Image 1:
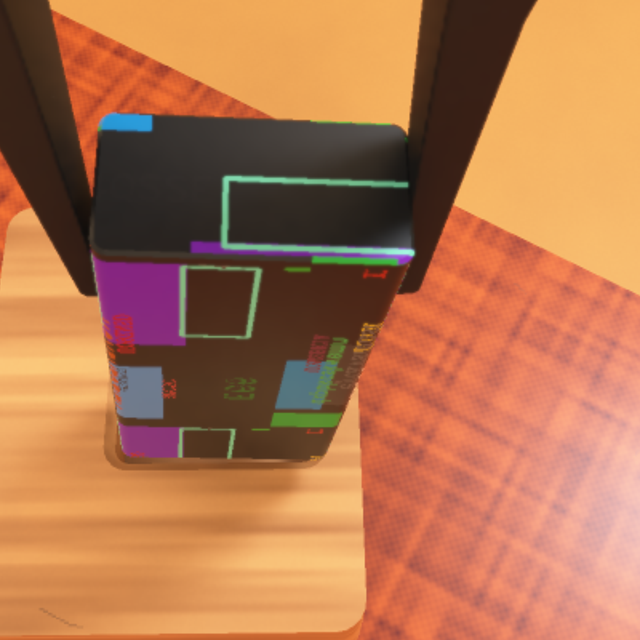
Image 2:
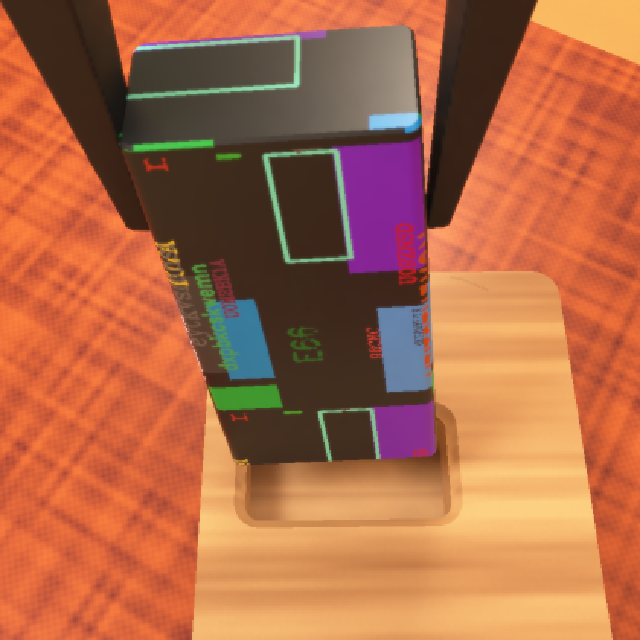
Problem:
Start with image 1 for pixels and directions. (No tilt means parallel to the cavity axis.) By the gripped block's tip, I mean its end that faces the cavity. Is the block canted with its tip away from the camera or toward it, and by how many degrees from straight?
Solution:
Tip away from the camera, 4.7°

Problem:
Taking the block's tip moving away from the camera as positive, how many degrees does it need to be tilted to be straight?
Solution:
-4.7°

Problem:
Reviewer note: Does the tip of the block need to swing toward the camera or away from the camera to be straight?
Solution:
The tip needs to swing 4.7° toward the camera.

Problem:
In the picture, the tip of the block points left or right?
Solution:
left

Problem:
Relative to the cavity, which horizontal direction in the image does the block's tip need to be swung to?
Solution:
Right

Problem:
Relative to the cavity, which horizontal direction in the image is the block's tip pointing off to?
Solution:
Left

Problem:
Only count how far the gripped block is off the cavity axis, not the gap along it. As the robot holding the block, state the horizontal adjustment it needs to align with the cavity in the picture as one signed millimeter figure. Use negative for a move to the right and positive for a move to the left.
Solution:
+1.8 mm

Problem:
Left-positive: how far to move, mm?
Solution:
1.8 mm

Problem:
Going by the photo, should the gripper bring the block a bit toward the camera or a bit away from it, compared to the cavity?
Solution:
A bit away from the camera, 5.0 mm.

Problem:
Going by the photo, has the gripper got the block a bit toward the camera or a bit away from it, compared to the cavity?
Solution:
A bit toward the camera, 5.0 mm.

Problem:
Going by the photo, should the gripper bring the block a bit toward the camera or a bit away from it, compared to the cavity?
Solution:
A bit away from the camera, 5.0 mm.
